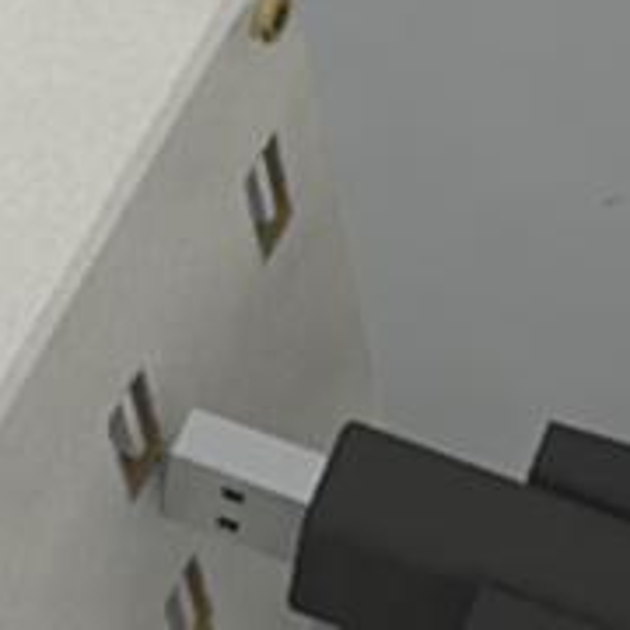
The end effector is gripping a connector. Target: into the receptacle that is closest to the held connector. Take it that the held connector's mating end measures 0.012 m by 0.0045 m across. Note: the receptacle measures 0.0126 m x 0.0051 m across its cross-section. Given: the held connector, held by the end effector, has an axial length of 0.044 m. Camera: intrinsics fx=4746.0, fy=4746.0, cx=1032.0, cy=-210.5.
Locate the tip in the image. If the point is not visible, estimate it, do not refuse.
x=173, y=461
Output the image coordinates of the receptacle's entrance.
x=136, y=434
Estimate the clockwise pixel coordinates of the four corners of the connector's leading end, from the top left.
x=189, y=403, x=180, y=470, x=158, y=517, x=167, y=451
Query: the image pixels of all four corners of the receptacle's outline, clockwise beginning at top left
x=140, y=368, x=162, y=446, x=133, y=500, x=109, y=422
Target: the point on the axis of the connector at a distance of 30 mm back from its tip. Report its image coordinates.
x=527, y=592
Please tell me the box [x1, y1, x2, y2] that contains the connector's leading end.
[158, 403, 189, 517]
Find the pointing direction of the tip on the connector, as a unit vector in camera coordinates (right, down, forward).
[-0.94, -0.35, 0.00]
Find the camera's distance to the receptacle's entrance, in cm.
38.2 cm
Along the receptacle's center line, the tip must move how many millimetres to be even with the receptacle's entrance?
1.5 mm
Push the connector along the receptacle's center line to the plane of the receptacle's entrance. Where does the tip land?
x=156, y=454
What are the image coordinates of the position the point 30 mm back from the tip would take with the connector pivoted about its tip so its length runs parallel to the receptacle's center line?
x=517, y=583
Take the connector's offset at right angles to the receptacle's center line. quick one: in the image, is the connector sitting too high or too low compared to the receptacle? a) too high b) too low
b
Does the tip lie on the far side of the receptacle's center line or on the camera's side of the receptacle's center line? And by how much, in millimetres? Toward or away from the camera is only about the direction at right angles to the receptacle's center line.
Far side, 6.2 mm
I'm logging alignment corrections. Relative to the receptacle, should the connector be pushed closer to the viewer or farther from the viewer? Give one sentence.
It should be pushed closer to the viewer.
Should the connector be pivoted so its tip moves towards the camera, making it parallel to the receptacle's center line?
No
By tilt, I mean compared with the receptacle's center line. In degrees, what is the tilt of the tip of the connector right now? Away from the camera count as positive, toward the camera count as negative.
-13°
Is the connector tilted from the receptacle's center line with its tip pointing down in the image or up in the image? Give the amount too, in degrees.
Up, 1°
